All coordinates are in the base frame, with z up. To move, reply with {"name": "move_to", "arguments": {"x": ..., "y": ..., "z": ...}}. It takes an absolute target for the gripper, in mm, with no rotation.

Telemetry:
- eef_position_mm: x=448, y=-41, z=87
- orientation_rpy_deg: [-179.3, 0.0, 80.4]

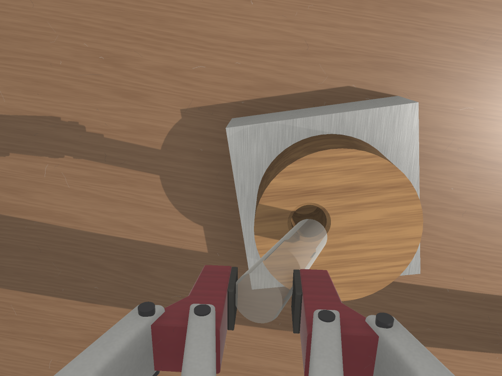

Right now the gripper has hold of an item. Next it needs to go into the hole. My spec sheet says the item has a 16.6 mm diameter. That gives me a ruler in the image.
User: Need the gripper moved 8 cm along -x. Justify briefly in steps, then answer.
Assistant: Now at x=448, y=-41, z=87
Move by x=-80, y=0, z=0
x: 448 - 80 = 368
y: -41 + 0 = -41
z: 87 + 0 = 87
Answer: {"name": "move_to", "arguments": {"x": 368, "y": -41, "z": 87}}
